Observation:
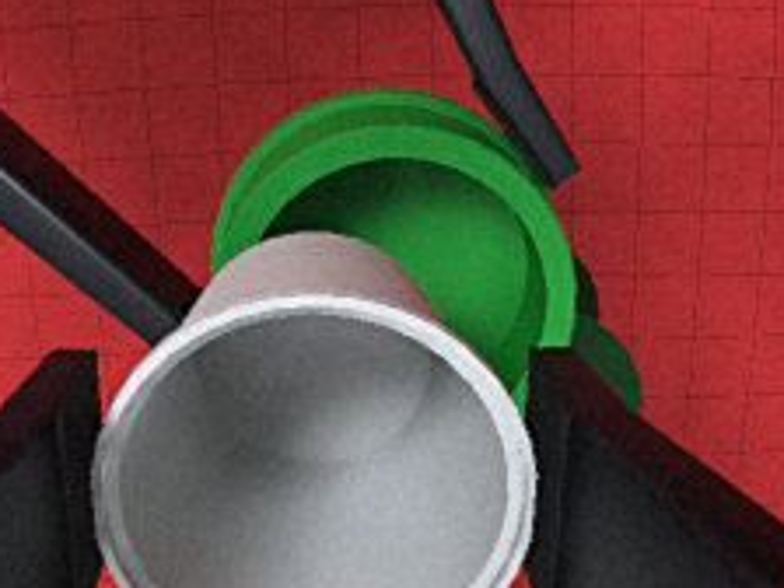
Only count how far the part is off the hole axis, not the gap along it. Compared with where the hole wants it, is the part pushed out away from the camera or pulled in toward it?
Pushed out
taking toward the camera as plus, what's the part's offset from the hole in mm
-3.0 mm
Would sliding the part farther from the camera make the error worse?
Yes
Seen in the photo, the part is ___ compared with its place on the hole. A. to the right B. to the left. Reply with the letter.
B
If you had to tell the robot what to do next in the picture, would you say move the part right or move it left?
I'd say move it right.
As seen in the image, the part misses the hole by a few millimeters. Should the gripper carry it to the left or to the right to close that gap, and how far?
To the right, 11.2 mm
